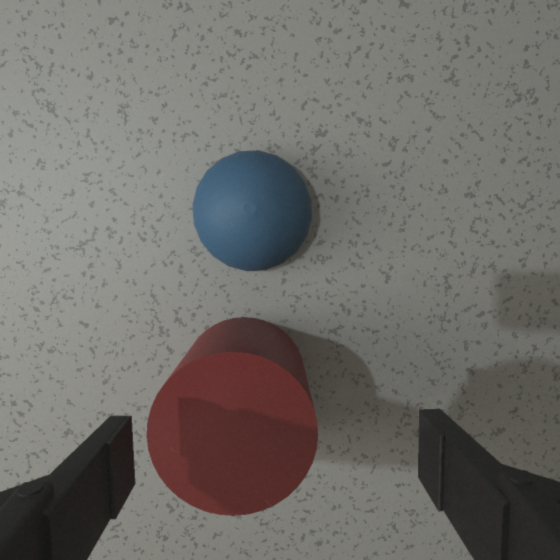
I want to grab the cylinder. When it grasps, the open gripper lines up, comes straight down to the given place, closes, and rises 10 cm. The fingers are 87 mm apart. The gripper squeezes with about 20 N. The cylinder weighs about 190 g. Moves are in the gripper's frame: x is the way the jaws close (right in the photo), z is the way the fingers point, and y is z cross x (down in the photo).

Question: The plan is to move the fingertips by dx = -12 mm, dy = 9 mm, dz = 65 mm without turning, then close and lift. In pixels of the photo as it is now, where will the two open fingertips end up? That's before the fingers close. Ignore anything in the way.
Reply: (155, 397) and (344, 393)

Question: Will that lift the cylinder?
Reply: Yes

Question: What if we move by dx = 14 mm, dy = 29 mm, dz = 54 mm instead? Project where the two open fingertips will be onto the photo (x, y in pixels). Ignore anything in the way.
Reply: (209, 450) and (406, 445)

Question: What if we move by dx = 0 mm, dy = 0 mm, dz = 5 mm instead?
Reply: (139, 441) and (412, 435)

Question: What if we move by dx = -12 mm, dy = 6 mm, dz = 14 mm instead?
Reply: (112, 445) and (367, 439)

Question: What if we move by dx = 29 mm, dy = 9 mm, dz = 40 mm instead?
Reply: (240, 418) and (455, 414)

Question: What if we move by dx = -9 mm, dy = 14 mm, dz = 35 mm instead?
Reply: (142, 440) and (364, 435)

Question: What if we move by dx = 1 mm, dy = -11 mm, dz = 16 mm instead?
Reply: (151, 394) and (405, 388)

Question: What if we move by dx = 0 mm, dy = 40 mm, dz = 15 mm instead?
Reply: (152, 536) and (400, 530)
